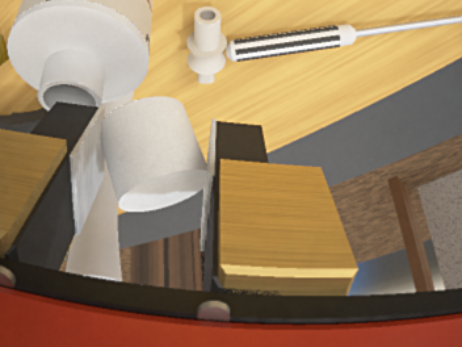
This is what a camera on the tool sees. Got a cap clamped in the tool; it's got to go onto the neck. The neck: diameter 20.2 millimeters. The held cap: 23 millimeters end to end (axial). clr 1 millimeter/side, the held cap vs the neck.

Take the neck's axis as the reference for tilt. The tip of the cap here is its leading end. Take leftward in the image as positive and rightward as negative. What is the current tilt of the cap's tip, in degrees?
19°
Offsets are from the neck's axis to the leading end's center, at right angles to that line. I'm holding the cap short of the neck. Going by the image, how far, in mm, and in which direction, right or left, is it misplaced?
22.4 mm, right
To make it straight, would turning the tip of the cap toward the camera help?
No
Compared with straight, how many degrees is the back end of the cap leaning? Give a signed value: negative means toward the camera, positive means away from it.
+2°
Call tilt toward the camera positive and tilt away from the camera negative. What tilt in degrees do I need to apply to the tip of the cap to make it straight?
-2°
